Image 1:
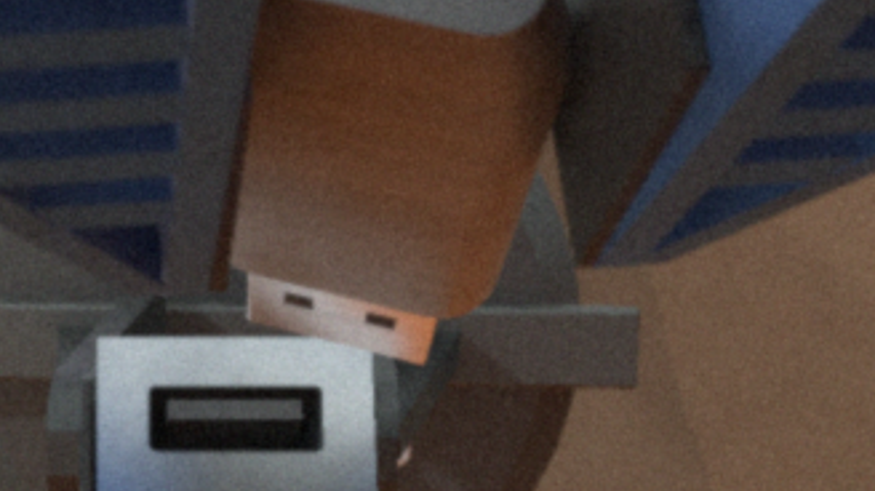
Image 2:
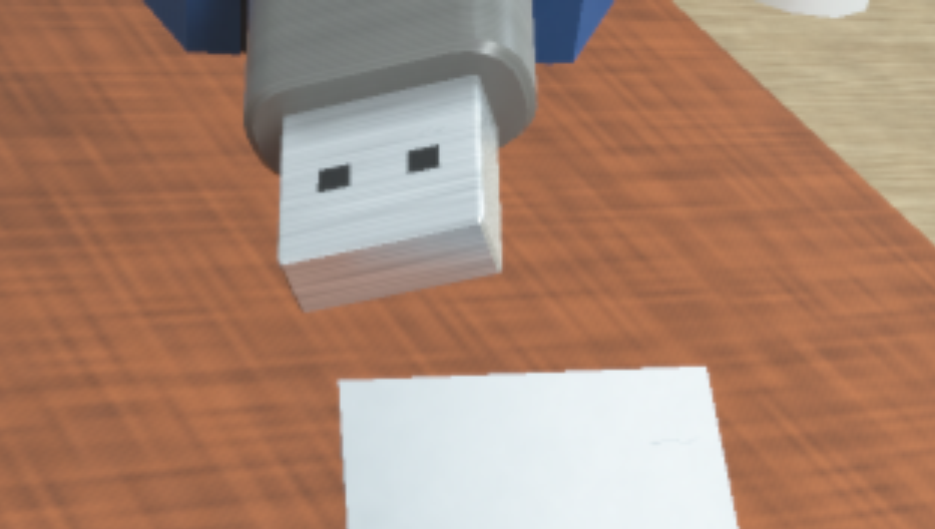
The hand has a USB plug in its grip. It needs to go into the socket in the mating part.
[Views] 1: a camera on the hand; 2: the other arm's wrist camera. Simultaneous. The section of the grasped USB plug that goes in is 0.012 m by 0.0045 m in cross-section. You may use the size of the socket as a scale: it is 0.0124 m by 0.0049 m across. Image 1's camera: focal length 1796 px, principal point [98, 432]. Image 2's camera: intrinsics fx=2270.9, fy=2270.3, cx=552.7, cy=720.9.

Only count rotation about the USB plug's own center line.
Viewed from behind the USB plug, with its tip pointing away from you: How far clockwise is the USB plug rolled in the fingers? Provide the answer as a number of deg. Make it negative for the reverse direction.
21

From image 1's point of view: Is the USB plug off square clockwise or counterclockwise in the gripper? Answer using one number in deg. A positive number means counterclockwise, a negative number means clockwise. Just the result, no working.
-21

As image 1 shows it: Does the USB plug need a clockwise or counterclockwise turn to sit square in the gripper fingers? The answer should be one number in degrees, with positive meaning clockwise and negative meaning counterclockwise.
-21
